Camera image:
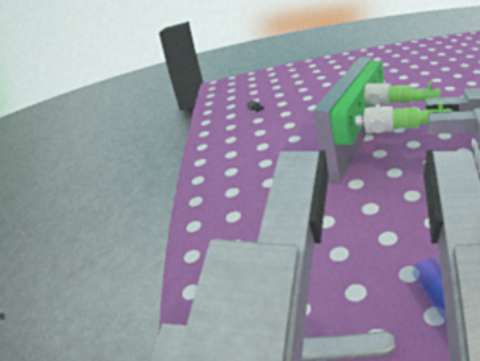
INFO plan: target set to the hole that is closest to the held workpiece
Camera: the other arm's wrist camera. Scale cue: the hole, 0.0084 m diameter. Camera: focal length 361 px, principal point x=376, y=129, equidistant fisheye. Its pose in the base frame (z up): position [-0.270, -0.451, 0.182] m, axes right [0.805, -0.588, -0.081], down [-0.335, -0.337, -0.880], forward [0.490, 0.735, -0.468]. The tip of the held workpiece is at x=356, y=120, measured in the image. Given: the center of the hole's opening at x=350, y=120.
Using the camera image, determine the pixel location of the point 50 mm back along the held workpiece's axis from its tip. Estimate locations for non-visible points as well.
x=420, y=117
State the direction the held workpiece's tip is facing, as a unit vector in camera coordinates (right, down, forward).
[-1.00, 0.05, 0.06]
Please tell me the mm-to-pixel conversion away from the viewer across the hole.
0.4
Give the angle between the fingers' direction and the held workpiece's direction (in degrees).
0°
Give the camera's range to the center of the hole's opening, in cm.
28.7 cm
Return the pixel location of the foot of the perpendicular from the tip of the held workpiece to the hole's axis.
x=357, y=120
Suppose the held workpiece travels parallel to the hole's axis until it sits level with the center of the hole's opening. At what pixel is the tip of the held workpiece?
x=348, y=120
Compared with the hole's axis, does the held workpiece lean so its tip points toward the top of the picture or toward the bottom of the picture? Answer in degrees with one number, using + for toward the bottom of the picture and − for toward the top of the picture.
+5
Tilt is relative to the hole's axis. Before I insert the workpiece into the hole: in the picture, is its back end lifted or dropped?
Lifted
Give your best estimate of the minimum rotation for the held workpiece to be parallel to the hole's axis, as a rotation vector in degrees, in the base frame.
[0, 0, -11]
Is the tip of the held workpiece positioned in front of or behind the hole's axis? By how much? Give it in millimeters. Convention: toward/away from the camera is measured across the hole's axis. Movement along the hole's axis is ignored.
Can't tell exactly from this view: probably between 14.0 mm in front and 1.0 mm behind. A closer look or another angle would help.
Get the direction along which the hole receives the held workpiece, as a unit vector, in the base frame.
[-0.65, 0.76, 0.00]
